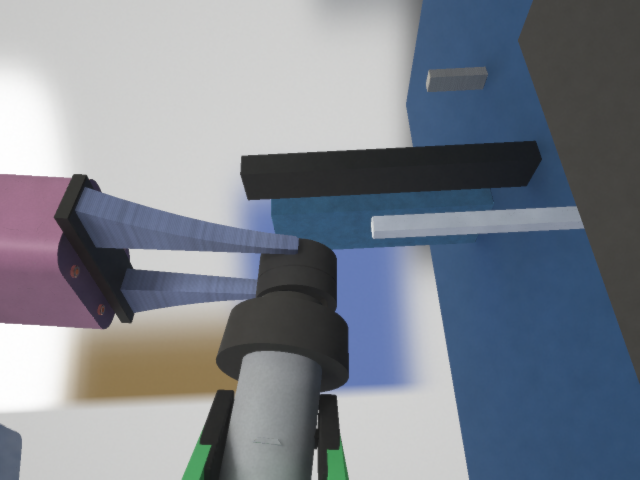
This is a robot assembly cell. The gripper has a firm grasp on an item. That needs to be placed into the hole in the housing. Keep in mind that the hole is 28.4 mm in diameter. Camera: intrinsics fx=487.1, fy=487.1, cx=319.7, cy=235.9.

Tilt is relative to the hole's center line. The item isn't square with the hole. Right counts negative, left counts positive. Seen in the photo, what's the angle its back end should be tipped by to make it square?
-4°
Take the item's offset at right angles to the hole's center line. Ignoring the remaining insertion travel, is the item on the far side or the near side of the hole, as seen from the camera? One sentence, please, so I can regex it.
It is on the near side.
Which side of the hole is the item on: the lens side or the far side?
the lens side
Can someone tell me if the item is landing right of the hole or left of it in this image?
It's landing left of it.
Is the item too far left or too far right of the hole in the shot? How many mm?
Left, 2 mm
